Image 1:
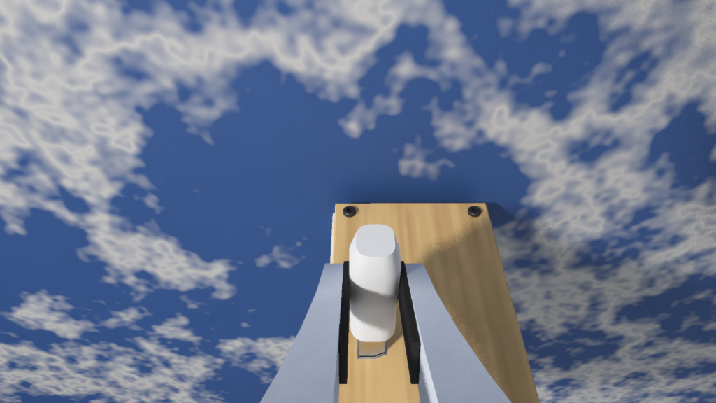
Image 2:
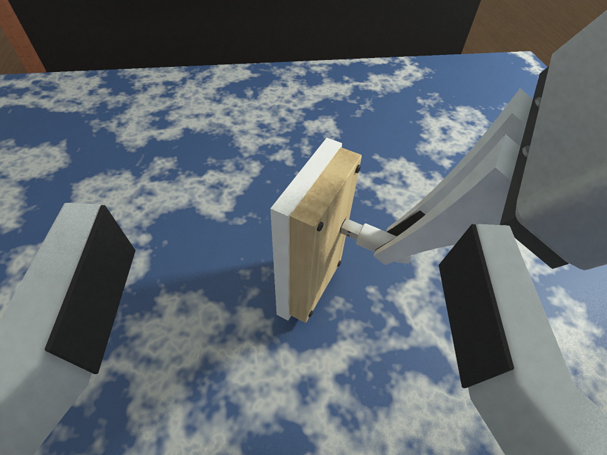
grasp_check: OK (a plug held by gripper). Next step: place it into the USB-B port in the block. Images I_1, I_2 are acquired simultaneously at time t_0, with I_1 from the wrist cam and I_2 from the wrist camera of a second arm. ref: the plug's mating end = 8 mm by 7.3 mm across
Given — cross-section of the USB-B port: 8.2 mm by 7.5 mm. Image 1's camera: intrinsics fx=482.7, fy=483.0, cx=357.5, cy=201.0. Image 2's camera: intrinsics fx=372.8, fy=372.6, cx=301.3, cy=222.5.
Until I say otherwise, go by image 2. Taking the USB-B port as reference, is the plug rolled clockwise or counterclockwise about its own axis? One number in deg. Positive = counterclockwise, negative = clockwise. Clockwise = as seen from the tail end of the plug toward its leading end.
0
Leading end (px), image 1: (371, 343)
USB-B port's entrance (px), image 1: (371, 343)
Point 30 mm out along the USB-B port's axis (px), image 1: (374, 281)
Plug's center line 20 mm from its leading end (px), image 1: (373, 304)
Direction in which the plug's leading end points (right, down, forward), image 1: [0.00, 0.72, 0.70]
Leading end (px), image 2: (342, 226)
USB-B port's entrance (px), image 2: (342, 226)
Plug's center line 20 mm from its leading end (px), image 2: (372, 238)
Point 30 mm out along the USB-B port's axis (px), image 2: (387, 245)
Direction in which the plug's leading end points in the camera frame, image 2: [-0.88, -0.39, 0.28]
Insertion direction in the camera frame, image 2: [-0.88, -0.39, 0.28]
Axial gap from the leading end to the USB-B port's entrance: 0.2 mm
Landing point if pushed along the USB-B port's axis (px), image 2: (342, 226)
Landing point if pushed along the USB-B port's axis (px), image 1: (371, 343)
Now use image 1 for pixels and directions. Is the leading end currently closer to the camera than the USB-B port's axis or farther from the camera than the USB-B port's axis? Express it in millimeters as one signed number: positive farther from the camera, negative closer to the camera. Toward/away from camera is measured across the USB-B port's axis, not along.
0.0
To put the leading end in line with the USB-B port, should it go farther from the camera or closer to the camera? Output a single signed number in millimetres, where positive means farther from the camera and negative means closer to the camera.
0.0
